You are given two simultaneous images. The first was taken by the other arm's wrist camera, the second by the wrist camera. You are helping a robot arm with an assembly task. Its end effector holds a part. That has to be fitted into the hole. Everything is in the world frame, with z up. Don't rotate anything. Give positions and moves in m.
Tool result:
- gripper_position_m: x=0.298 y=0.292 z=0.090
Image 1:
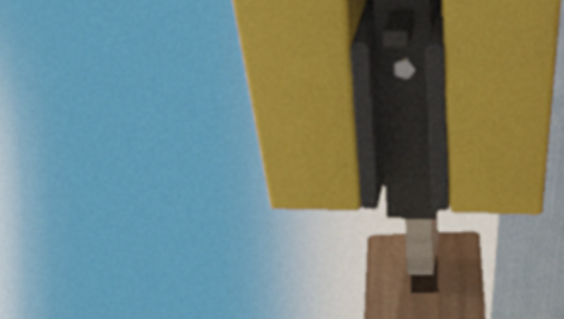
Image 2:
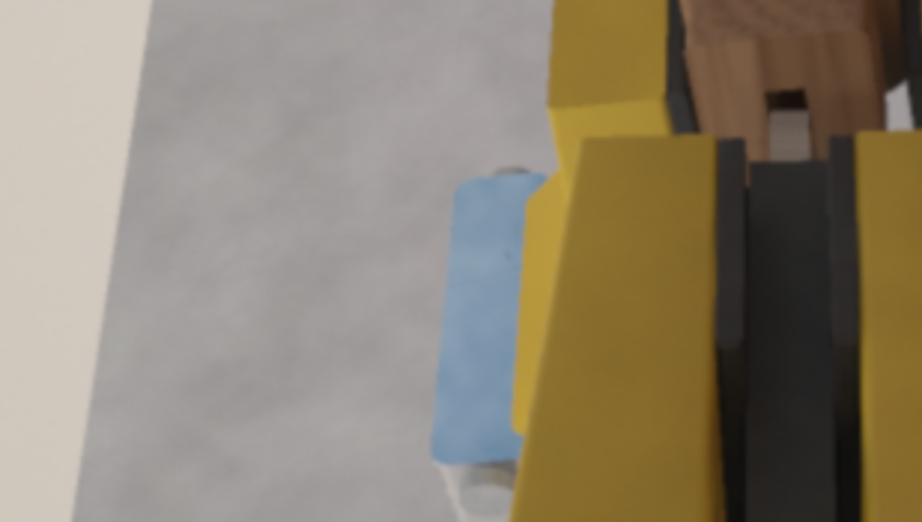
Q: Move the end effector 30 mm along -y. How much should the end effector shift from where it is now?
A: x=0.000 y=-0.030 z=0.000
